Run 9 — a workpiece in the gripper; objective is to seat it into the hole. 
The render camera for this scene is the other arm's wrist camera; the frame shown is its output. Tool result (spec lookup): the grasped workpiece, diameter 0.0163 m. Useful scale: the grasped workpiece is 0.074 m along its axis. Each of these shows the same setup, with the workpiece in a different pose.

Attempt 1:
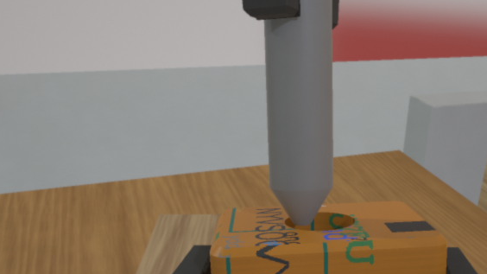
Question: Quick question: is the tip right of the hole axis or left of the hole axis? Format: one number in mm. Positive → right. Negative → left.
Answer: -4.6
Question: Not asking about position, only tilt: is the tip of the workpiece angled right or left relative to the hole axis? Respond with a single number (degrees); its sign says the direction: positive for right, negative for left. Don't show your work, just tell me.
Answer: 0
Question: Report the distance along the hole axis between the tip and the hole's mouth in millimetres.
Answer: 0.3 mm

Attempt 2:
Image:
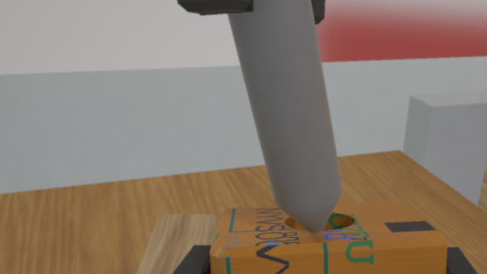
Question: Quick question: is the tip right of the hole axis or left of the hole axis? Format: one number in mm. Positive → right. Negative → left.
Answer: -1.1
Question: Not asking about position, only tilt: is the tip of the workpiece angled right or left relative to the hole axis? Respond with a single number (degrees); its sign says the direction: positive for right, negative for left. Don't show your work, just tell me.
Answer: +9
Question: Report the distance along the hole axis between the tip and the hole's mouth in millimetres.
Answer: 1.3 mm

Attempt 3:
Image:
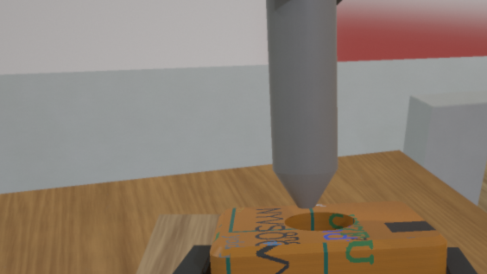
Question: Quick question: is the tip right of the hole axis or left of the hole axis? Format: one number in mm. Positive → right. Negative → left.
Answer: -3.4
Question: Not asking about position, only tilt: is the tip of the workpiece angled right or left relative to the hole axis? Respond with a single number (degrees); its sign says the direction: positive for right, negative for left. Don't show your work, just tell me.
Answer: 0
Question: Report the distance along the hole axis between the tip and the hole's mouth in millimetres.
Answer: 5.0 mm

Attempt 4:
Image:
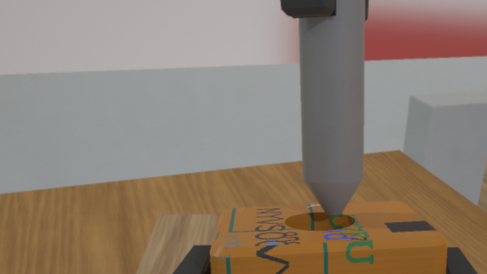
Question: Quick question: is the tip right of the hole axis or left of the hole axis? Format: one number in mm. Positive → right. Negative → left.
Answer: +3.7
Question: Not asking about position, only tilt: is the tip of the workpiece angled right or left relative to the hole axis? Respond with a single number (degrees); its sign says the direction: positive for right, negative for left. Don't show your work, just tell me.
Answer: 0
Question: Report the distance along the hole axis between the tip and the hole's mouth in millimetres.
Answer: 1.2 mm
